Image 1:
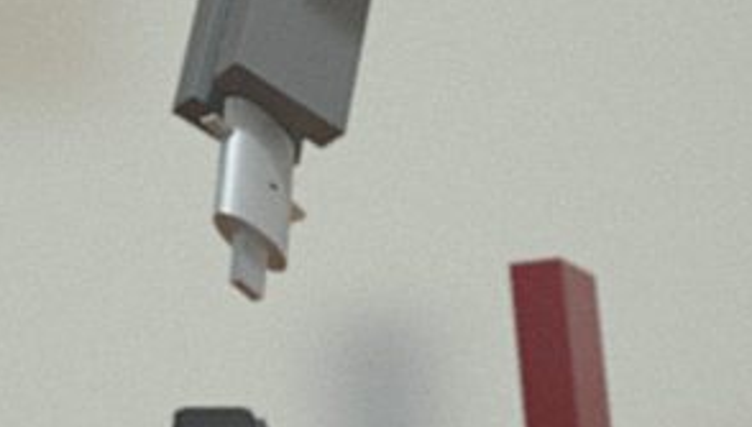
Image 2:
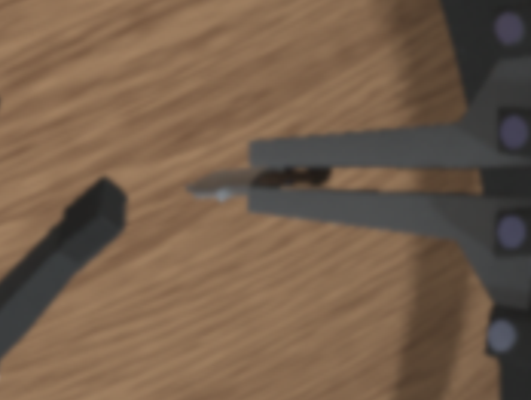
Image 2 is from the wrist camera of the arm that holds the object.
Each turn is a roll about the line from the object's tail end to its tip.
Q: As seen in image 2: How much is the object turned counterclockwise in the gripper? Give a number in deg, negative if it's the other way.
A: 18

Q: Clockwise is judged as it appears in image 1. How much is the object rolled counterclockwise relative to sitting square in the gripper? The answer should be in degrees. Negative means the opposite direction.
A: -18

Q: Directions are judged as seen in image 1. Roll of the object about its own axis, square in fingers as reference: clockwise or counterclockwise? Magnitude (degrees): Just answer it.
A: 18° clockwise
